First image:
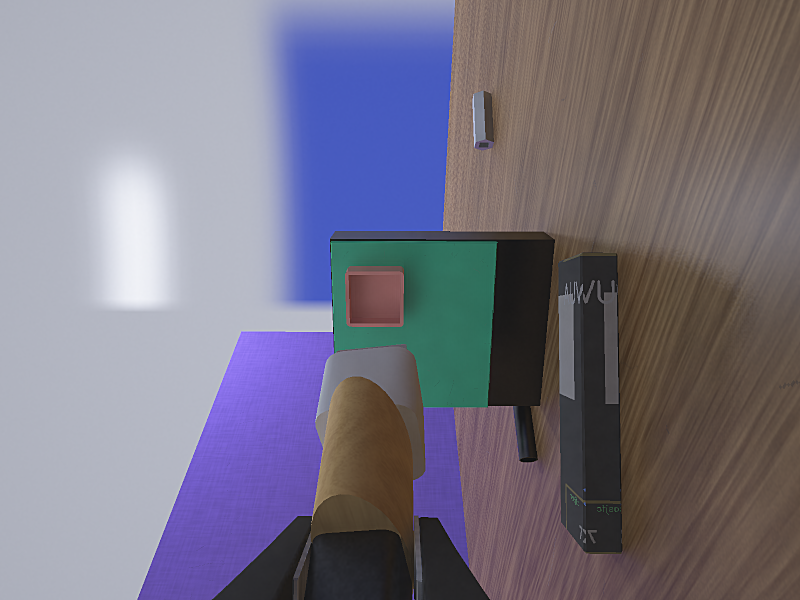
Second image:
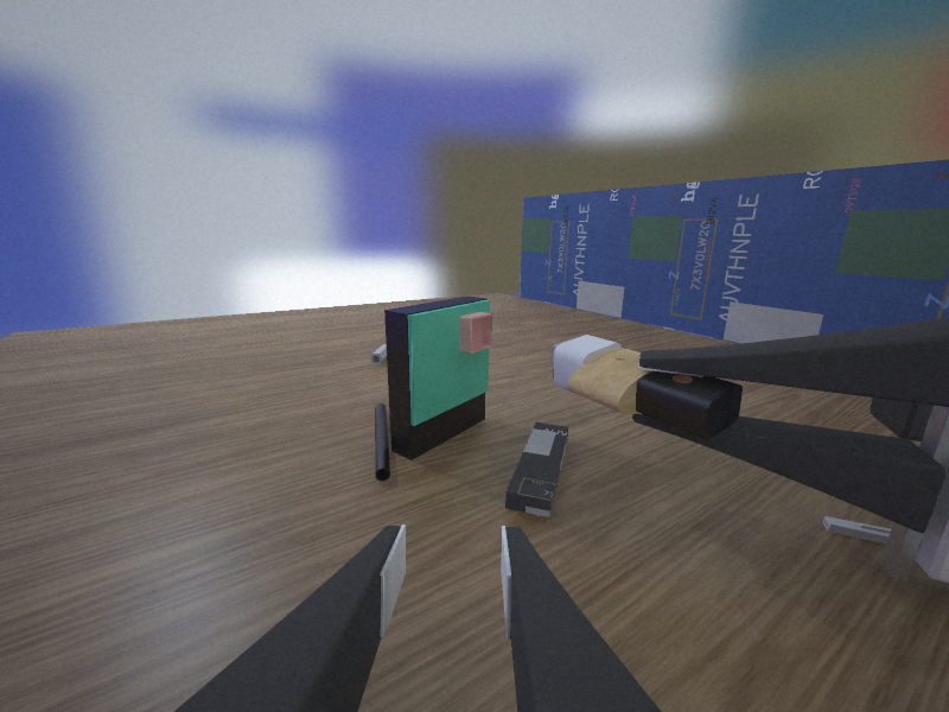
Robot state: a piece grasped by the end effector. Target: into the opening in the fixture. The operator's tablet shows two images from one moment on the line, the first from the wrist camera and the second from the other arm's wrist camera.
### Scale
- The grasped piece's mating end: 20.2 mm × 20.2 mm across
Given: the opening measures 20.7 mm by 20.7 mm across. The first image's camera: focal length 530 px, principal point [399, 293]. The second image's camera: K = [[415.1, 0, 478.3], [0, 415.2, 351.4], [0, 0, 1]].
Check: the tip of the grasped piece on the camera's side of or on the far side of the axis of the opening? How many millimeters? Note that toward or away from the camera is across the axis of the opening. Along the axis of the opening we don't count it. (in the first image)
far side, 1.9 mm
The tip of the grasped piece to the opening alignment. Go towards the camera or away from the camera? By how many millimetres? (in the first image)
towards, 1.9 mm
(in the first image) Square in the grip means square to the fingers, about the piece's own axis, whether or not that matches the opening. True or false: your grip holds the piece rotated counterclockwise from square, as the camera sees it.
True
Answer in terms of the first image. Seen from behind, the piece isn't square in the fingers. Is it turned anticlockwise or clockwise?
anticlockwise
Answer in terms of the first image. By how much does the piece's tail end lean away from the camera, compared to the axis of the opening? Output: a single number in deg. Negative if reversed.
+18
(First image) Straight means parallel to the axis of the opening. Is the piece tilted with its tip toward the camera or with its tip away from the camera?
It's tilted 18° with its tip toward the camera.
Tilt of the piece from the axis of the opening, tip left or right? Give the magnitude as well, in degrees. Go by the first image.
left, 2°
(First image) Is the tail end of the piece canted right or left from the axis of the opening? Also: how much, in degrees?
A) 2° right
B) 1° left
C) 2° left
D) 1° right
A
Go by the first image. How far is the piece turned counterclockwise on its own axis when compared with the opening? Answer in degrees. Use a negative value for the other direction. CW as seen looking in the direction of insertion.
+8
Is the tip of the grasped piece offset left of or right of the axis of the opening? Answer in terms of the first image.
right
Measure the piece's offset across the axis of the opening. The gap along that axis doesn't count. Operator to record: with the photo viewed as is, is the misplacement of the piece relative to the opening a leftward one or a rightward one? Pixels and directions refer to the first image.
Rightward
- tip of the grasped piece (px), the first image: [377, 371]
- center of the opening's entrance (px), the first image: [374, 299]
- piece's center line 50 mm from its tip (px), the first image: [367, 531]
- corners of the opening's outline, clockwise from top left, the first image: [348, 274], [400, 275], [400, 323], [349, 323]
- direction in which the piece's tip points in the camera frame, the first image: [0.01, -0.58, 0.81]
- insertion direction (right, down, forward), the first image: [0.01, -0.29, 0.96]
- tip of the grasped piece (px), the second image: [564, 357]
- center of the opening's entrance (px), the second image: [481, 333]
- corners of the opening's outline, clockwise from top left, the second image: [472, 320], [491, 315], [490, 345], [471, 351]
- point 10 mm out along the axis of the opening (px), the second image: [493, 335]
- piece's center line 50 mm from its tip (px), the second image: [639, 383]
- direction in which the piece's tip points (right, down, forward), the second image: [-0.55, -0.24, 0.80]
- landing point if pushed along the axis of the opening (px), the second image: [479, 339]
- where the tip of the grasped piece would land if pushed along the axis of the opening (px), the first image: [384, 305]
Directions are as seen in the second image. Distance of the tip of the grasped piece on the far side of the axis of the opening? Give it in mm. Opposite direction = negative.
-1.2
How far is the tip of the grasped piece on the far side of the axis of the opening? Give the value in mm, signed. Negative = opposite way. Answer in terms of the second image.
-1.2
